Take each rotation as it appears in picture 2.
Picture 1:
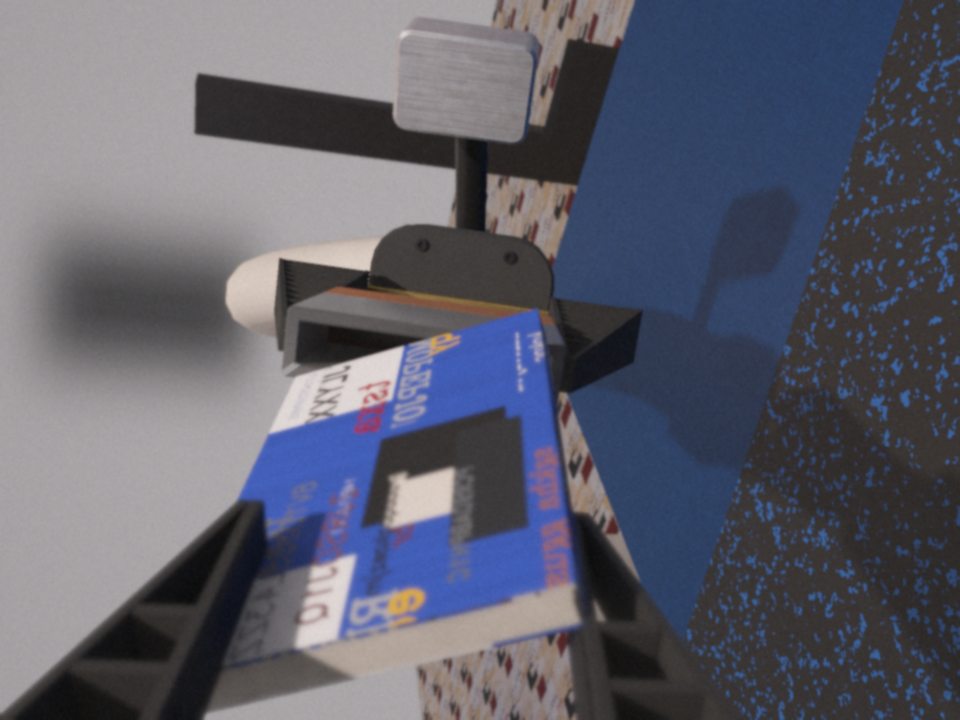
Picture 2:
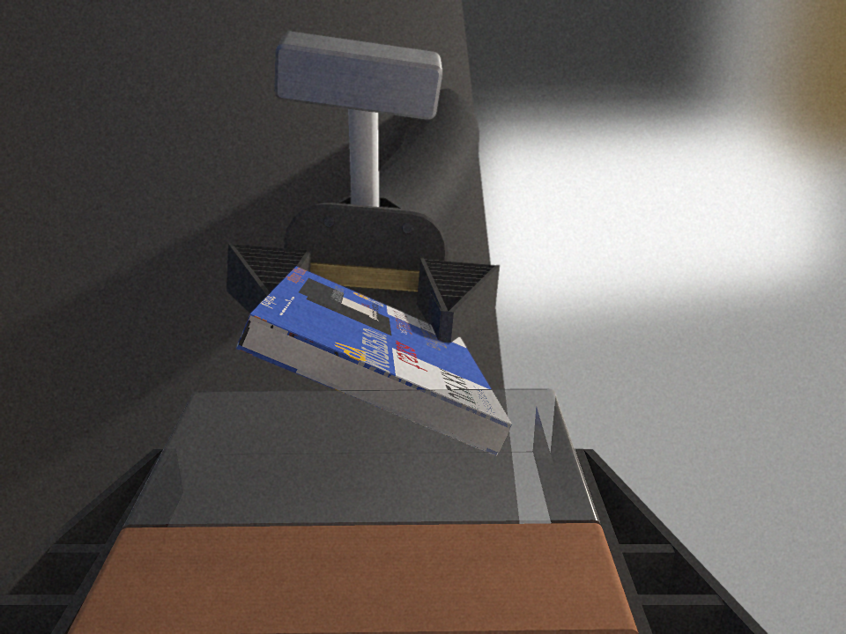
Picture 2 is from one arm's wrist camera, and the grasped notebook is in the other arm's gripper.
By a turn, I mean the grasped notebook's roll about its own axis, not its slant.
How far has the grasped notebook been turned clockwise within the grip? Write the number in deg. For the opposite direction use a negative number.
19
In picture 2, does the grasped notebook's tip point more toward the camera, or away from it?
Toward
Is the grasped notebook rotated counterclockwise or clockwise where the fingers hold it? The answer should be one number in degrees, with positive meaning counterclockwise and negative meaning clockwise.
-19
